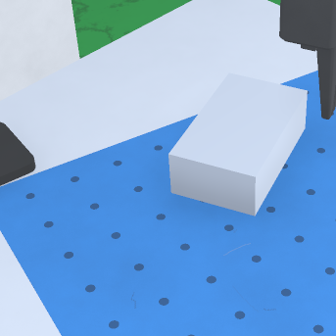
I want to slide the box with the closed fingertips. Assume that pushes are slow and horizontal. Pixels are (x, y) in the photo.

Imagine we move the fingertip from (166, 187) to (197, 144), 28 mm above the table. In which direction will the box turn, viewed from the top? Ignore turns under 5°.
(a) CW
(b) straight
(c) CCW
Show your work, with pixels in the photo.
In the photo, it goes mostly up.
The center of mass is at (241, 140). Projected to the push's height, it's at (241, 131).
The push's line passes left of the center of mass.
Pushing up, left of the center of mass, turns it clockwise.
Answer: a
